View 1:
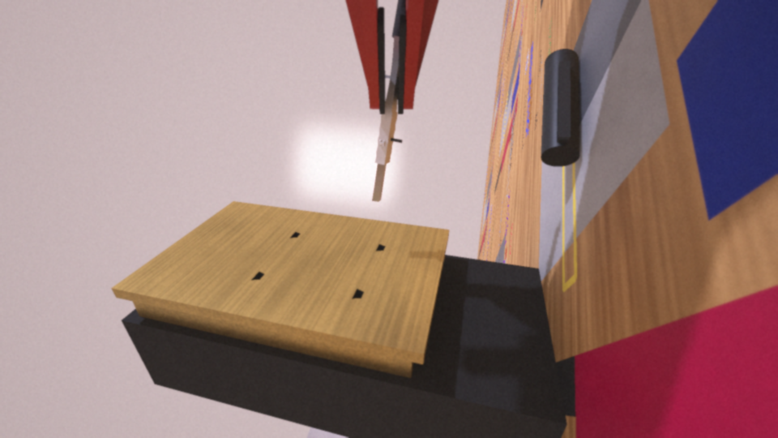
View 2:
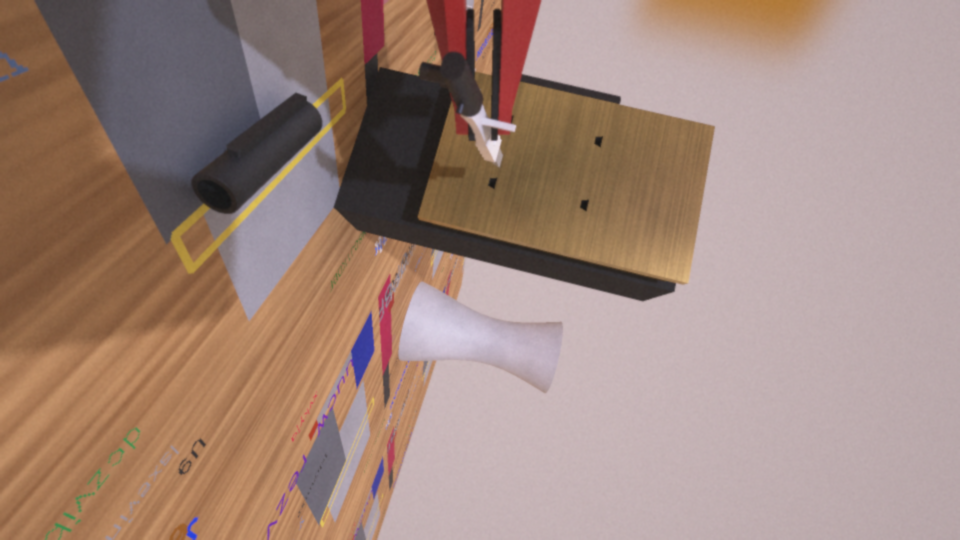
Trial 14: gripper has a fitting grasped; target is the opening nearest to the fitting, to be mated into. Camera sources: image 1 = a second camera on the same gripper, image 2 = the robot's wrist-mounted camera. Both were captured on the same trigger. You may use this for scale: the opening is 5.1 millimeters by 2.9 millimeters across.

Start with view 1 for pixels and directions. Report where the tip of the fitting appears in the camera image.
(376, 200)
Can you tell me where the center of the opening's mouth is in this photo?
(381, 247)
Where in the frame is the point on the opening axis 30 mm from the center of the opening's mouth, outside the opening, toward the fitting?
(380, 177)
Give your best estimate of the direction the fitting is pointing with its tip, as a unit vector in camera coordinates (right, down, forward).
[-0.15, 0.93, 0.33]
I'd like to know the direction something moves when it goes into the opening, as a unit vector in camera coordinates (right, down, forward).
[0.00, 0.87, 0.50]
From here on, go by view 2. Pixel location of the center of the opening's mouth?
(492, 182)
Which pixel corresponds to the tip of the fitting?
(497, 160)
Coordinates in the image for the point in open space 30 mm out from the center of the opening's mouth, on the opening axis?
(494, 147)
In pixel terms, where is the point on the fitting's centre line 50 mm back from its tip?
(473, 108)
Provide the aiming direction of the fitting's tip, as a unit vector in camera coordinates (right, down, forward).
[0.16, 0.00, 0.99]
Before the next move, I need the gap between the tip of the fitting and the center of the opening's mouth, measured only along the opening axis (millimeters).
20.7 mm
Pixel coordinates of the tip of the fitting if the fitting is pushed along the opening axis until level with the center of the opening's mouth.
(495, 183)
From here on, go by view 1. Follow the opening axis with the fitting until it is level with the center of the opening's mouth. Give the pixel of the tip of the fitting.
(377, 247)
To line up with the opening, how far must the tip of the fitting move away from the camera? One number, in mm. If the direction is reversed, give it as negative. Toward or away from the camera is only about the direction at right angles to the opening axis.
-0.4
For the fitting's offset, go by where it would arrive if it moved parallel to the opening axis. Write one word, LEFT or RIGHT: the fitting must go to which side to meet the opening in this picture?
RIGHT
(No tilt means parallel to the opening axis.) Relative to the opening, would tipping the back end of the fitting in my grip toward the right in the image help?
No
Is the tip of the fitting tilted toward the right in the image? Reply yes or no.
no
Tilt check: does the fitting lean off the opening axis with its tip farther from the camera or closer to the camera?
closer
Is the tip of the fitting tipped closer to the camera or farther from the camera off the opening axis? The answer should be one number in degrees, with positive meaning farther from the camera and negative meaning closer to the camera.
-10
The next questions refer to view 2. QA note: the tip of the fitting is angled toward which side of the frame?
Right
